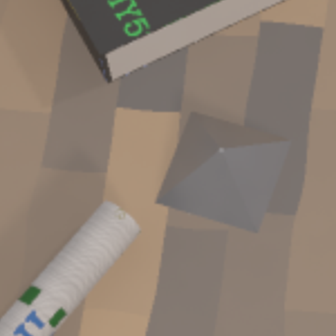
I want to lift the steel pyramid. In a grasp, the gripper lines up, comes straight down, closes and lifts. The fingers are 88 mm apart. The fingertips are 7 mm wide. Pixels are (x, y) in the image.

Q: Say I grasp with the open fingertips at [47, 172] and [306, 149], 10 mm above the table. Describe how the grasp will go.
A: It slips out of the fingers as they lift.
